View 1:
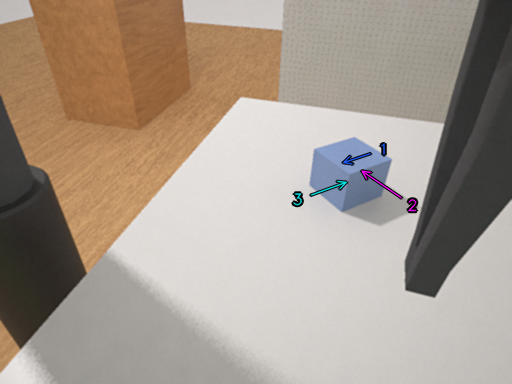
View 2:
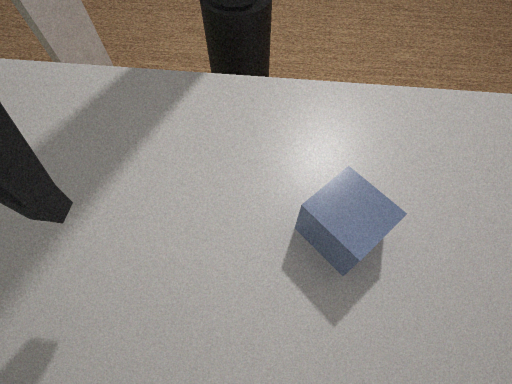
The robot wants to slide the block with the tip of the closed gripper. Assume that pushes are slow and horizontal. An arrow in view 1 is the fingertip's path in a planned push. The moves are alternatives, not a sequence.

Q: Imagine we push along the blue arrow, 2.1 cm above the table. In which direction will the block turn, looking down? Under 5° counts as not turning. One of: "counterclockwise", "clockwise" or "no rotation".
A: counterclockwise

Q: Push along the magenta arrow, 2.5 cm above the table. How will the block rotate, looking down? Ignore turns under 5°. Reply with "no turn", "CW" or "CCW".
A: CCW
